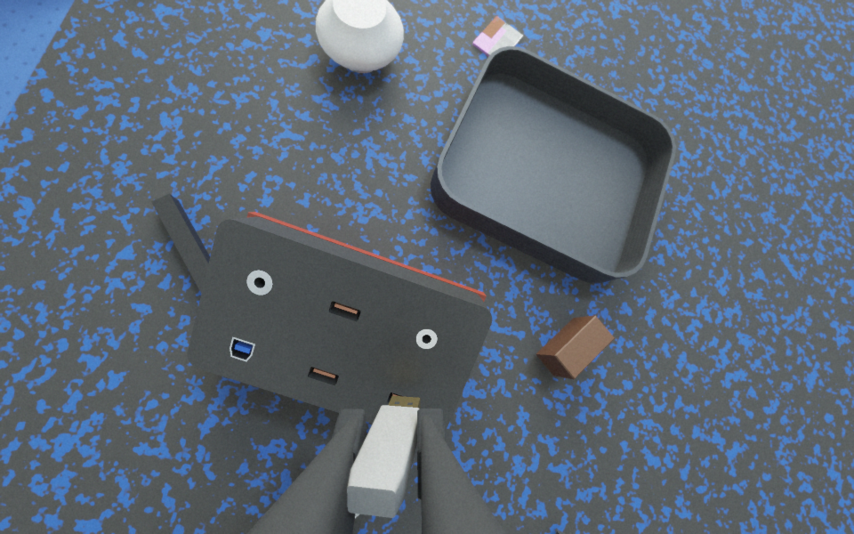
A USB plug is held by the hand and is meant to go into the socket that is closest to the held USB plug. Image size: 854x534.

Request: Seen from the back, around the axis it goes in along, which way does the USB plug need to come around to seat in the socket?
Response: Clockwise
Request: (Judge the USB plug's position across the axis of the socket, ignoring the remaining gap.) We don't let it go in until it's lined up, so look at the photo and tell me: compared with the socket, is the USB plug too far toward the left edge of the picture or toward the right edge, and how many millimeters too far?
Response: Toward the right edge, 1.7 mm
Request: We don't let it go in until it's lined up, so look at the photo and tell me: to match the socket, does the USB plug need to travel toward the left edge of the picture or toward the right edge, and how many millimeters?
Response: Toward the left edge, 1.7 mm
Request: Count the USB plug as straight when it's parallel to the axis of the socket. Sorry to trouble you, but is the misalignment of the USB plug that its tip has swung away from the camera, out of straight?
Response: Yes
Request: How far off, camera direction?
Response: 4.8 mm too close to the camera.
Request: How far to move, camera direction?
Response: 4.8 mm away from the camera.
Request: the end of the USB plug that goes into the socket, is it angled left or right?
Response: right
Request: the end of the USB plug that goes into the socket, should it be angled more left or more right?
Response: left
